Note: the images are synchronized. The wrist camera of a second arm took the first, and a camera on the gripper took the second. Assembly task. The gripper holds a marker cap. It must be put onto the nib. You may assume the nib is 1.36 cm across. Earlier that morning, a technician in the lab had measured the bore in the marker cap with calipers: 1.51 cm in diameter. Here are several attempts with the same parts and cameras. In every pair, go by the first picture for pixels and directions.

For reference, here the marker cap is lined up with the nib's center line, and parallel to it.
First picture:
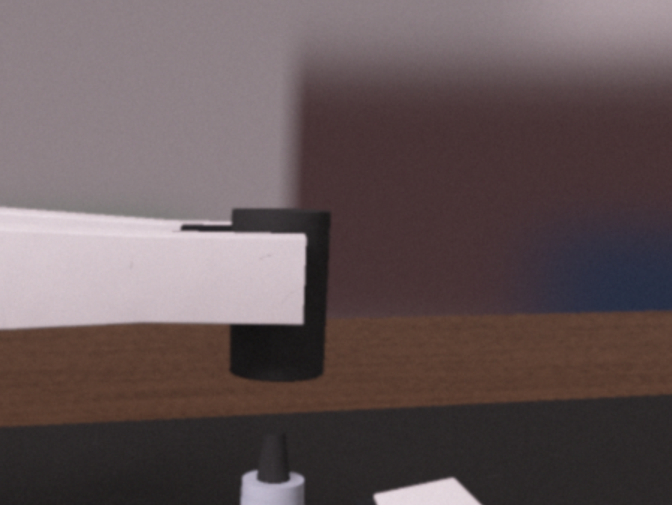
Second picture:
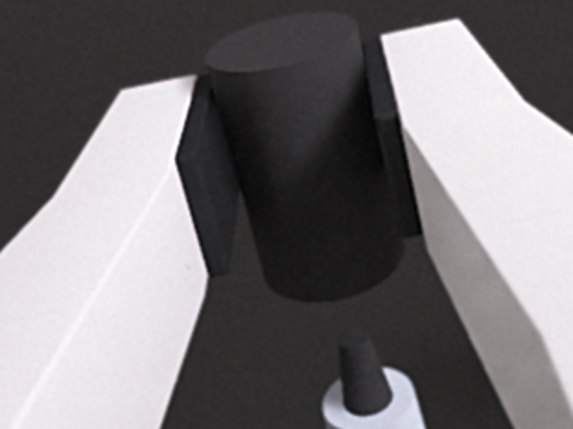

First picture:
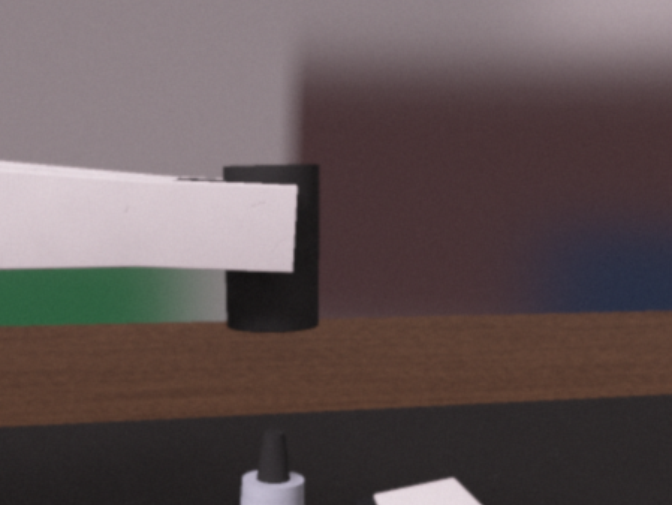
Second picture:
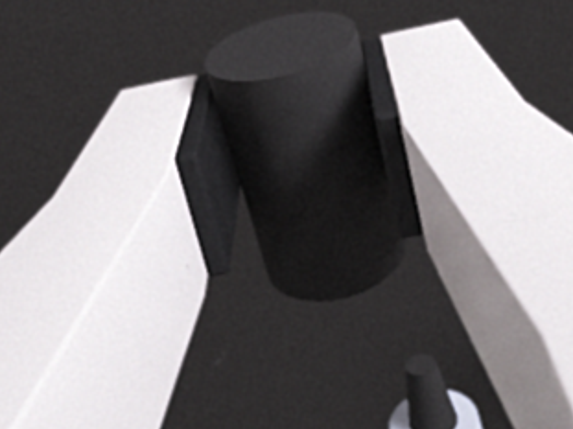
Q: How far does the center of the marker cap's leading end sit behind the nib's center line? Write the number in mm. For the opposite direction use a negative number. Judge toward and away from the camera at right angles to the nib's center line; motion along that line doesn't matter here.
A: 7
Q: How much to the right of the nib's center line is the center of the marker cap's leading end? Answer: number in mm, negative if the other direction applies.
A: -1

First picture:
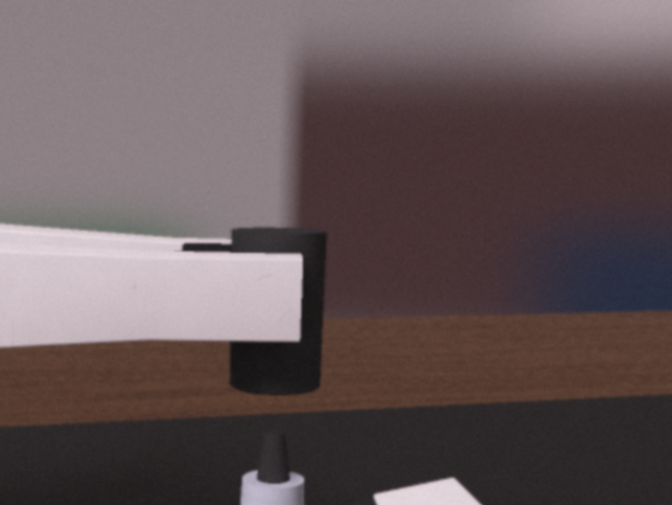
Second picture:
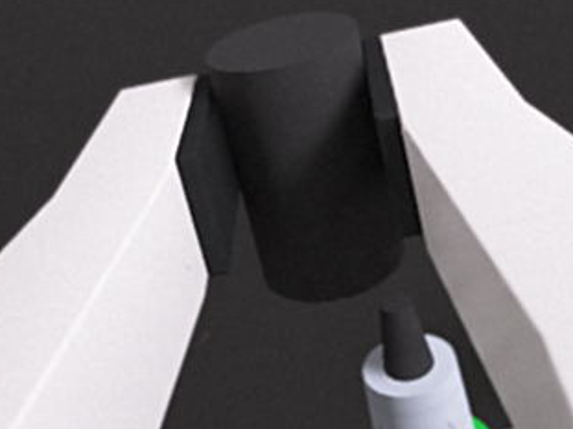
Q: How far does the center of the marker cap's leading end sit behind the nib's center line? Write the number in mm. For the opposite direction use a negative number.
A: 6
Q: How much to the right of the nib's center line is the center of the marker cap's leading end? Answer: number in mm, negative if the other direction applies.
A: 0
